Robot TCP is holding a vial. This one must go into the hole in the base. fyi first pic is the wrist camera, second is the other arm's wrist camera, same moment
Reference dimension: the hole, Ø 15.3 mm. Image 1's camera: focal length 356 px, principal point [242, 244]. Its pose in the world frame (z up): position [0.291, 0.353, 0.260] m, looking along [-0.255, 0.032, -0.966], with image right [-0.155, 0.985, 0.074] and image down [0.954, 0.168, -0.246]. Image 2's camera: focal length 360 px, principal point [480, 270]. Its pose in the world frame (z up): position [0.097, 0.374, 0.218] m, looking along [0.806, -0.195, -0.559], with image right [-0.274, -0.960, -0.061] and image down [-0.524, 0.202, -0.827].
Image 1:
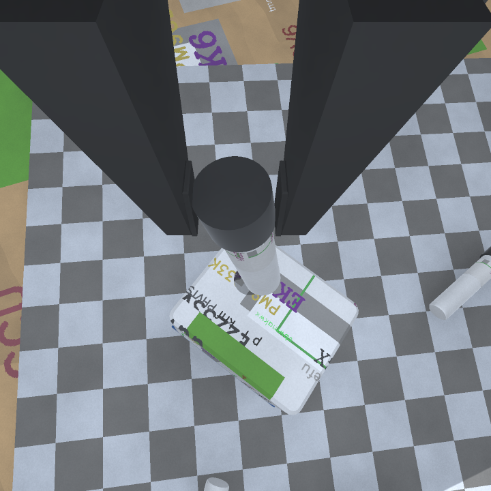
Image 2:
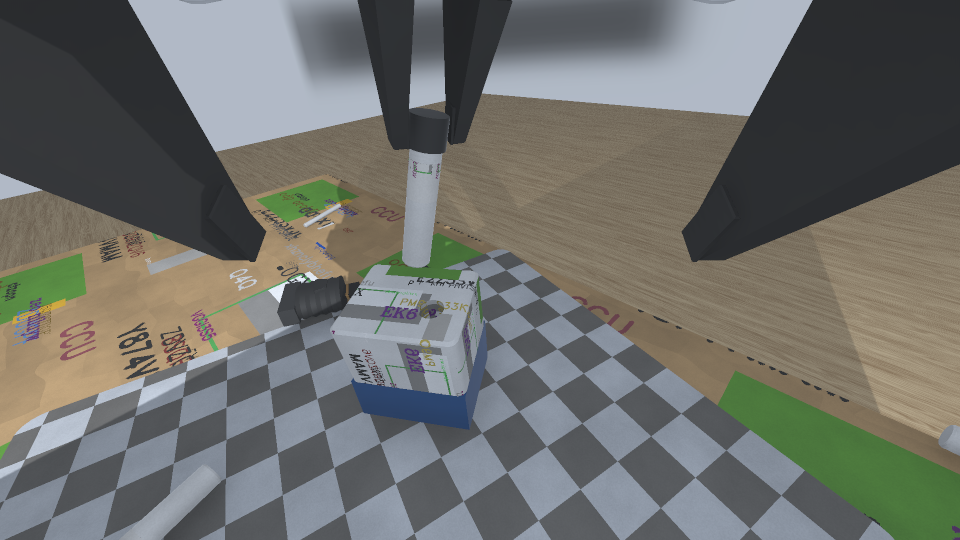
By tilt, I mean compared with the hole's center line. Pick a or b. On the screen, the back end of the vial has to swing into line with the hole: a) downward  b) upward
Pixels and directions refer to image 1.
a

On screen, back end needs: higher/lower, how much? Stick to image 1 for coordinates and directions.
Lower, 1.5°

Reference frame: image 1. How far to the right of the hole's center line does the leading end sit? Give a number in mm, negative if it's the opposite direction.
1

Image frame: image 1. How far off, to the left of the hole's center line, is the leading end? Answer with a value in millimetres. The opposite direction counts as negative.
-1

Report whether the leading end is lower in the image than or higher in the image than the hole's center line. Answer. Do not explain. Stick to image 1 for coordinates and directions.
Lower

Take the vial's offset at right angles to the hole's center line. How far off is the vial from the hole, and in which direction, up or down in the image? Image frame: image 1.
6 mm down
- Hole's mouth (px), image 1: [249, 279]
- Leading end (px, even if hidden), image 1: [262, 278]
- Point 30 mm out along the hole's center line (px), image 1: [259, 264]
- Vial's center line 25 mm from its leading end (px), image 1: [256, 260]
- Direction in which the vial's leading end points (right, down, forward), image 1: [0.14, 0.33, 0.93]
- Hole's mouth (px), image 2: [431, 309]
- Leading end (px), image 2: [415, 260]
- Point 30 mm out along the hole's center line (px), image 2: [421, 268]
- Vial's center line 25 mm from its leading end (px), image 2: [419, 219]
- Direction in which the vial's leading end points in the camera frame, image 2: [-0.17, 0.82, 0.55]
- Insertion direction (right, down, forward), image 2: [0.08, 0.78, 0.62]
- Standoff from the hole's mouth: 32 mm
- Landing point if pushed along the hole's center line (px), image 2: [425, 303]
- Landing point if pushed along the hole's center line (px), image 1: [251, 292]
